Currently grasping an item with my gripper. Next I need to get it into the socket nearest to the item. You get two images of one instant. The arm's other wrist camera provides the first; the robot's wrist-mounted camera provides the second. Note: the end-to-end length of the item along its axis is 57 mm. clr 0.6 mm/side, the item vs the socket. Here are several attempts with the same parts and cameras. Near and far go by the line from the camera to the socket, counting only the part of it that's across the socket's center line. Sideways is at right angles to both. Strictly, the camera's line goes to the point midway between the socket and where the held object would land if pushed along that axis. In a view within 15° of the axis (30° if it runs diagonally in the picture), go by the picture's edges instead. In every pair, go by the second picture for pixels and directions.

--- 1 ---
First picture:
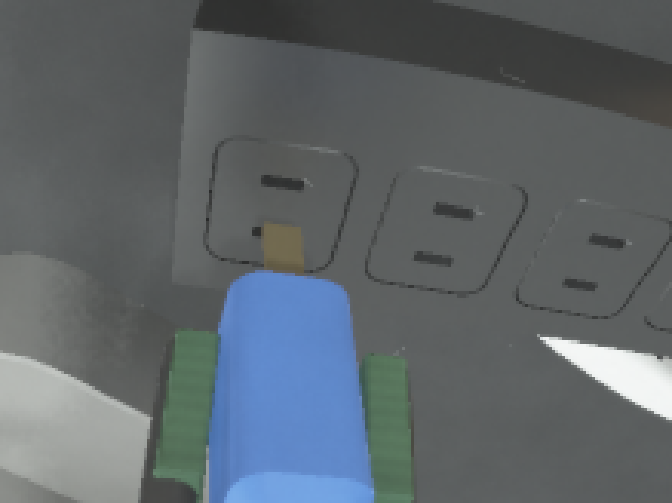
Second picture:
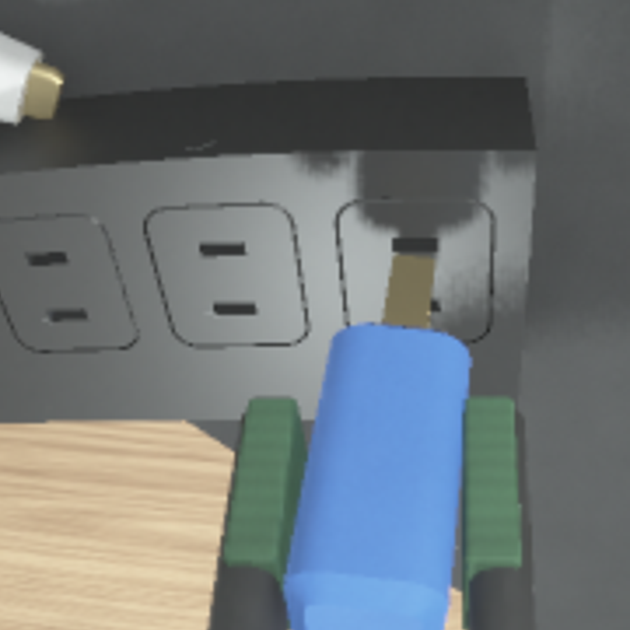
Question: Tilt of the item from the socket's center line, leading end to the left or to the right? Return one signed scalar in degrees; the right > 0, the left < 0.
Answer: 4

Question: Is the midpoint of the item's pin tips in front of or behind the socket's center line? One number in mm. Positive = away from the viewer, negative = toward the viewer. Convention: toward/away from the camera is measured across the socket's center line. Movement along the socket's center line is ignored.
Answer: -4

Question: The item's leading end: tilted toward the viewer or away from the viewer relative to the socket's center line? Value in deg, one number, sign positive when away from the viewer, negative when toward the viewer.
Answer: -6

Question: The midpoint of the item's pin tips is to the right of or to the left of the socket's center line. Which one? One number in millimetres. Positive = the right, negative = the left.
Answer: -1

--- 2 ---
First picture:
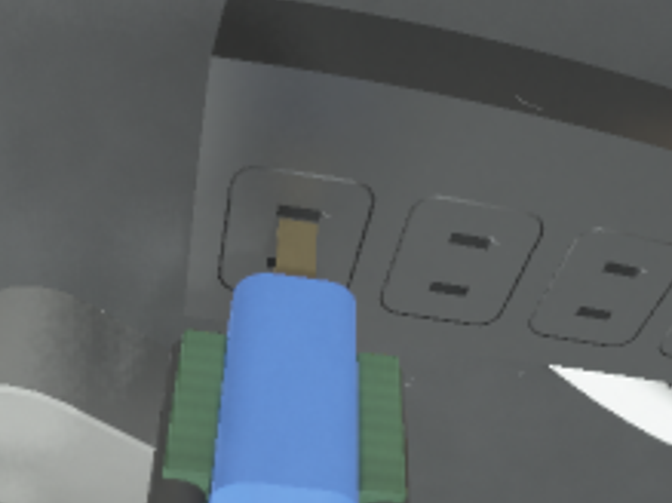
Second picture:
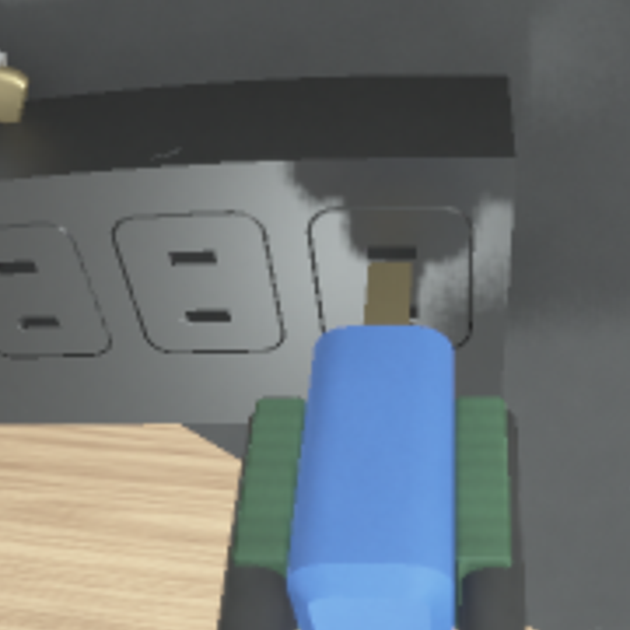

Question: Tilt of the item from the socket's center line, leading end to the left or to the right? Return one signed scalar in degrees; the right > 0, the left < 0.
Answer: 0

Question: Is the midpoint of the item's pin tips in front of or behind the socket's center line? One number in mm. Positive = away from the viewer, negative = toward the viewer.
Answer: 0

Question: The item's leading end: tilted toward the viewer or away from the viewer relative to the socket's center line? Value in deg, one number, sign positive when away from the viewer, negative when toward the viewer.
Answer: 0

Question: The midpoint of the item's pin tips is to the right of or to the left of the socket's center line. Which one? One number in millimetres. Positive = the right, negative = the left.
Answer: 0

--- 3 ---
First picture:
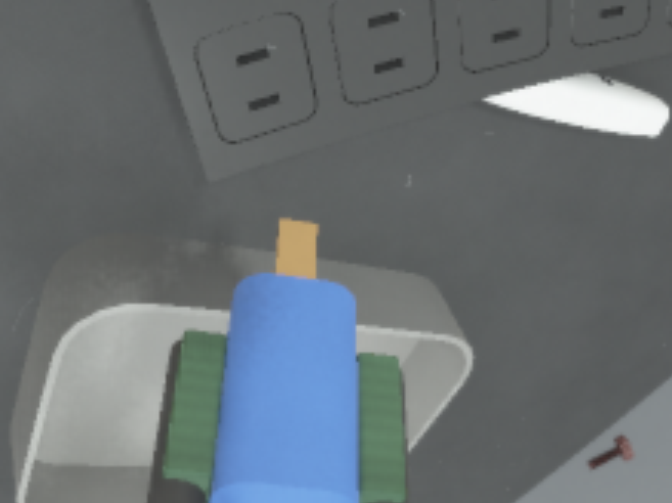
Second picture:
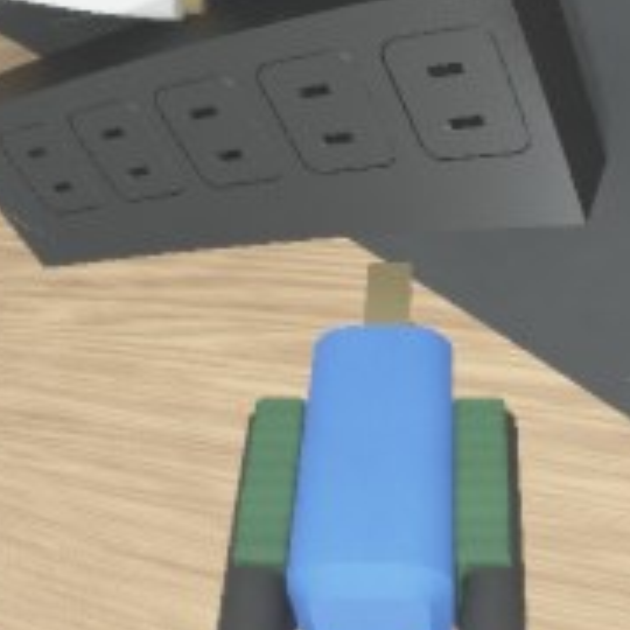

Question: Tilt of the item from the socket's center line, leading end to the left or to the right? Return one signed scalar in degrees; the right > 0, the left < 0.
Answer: -15

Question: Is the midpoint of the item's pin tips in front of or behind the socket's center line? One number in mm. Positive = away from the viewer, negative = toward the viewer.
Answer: -5

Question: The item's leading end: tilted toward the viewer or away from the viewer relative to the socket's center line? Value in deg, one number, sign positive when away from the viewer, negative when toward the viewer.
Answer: 11

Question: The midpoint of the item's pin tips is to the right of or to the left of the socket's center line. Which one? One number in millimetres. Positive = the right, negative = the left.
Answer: 6

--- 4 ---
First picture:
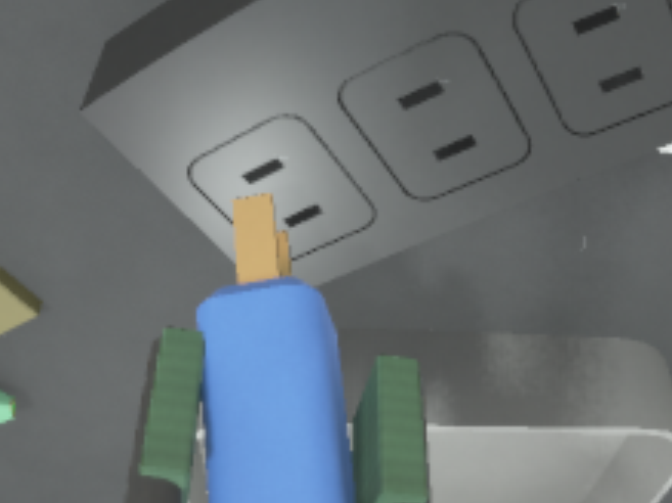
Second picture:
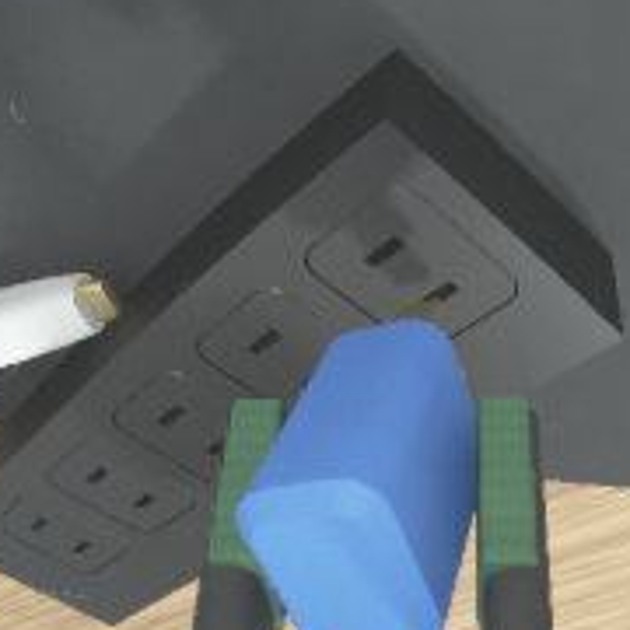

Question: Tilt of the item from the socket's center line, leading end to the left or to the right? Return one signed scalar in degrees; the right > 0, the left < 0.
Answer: 10

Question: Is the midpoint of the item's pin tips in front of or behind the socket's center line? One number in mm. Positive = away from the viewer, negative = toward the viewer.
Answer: 4

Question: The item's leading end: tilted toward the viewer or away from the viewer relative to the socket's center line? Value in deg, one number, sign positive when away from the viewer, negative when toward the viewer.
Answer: 15

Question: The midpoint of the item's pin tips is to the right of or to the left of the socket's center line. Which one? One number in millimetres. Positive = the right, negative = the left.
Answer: 4

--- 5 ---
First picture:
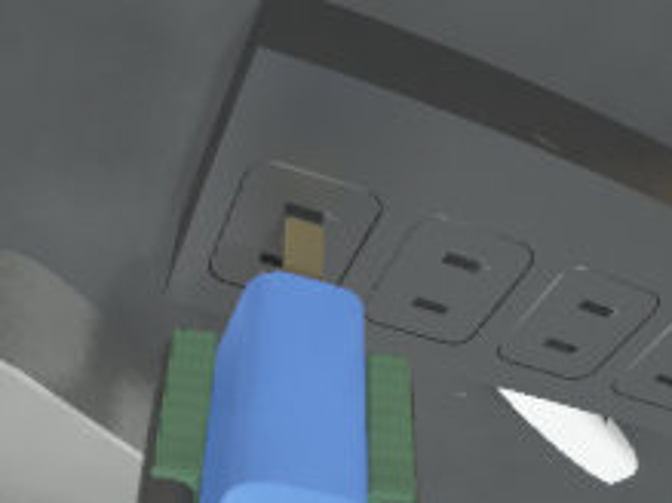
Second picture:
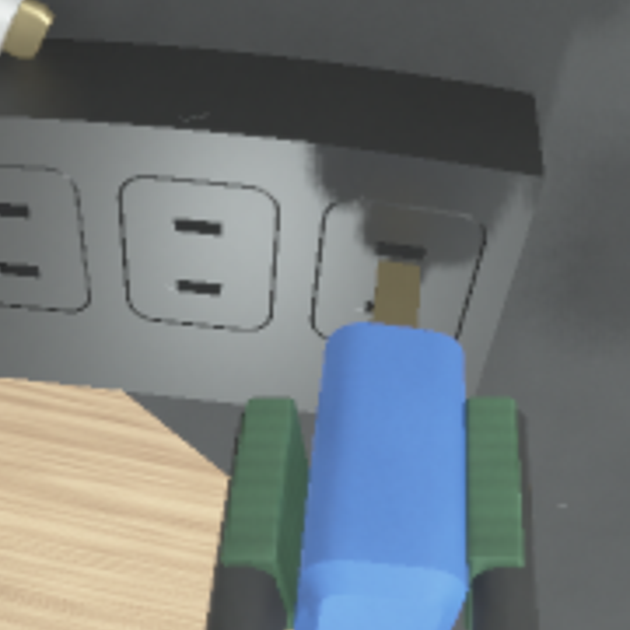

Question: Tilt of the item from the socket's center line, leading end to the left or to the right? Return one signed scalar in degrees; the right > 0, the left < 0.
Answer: 0

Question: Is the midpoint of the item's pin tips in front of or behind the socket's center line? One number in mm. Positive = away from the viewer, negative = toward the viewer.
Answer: 0

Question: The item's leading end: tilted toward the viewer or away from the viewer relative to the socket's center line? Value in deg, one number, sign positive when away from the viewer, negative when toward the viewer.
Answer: 0

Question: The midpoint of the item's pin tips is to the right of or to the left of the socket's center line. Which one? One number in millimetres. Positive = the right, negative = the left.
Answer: 0
